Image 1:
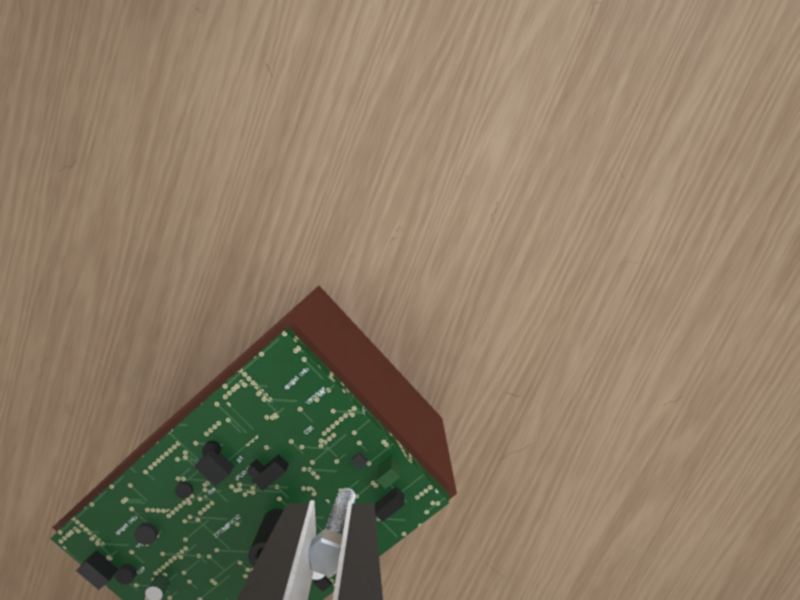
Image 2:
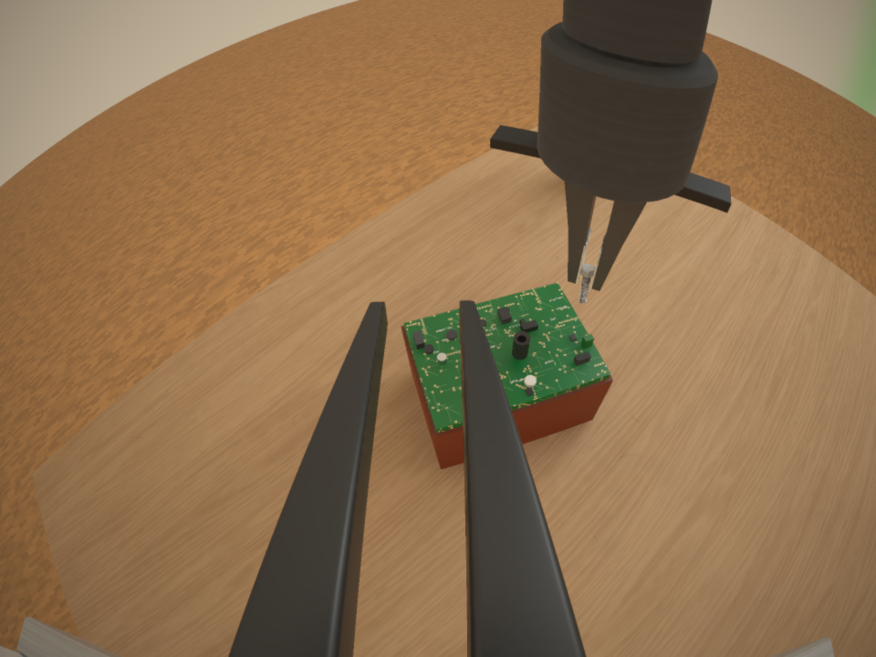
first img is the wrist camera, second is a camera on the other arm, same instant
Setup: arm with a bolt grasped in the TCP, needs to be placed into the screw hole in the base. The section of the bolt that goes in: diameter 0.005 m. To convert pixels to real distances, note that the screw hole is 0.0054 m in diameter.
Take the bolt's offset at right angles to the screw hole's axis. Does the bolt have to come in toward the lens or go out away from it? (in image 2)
in
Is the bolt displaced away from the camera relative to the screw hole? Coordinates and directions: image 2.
Yes
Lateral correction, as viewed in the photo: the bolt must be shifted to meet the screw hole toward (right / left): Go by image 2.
Left
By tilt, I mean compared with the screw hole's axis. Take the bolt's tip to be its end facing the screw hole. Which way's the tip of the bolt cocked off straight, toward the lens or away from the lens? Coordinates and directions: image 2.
Toward
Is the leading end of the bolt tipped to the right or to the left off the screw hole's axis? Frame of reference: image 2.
right
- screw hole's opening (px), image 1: (264, 557)
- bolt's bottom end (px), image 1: (346, 496)
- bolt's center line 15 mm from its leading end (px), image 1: (335, 528)
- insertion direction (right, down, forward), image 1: [0.00, -0.21, 0.98]
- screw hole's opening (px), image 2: (521, 338)
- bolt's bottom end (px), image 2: (582, 301)
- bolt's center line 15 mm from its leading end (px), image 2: (585, 282)
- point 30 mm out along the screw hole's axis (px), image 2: (526, 306)
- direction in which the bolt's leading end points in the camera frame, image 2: [0.09, 0.69, 0.71]
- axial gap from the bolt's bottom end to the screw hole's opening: 13.6 mm
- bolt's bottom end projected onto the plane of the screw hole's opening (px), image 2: (578, 315)
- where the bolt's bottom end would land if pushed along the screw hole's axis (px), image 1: (351, 468)
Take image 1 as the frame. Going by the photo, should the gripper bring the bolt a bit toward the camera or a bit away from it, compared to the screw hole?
A bit away from the camera, 37.2 mm.
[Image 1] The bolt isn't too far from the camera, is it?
No, it isn't.
